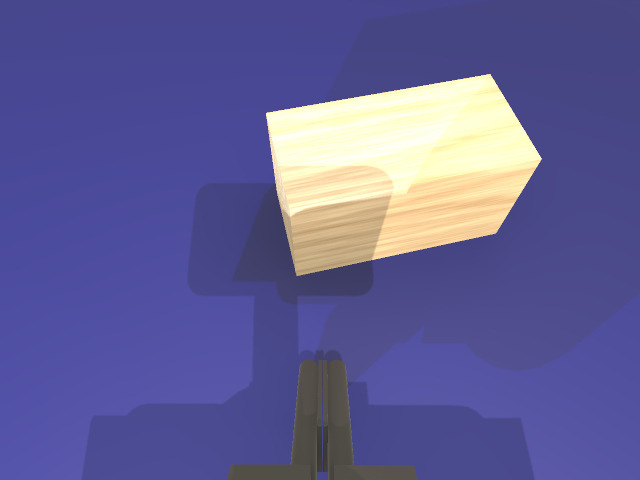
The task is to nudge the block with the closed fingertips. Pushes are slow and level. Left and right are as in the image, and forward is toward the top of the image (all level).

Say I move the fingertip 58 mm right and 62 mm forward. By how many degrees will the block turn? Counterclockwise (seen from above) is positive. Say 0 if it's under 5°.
15
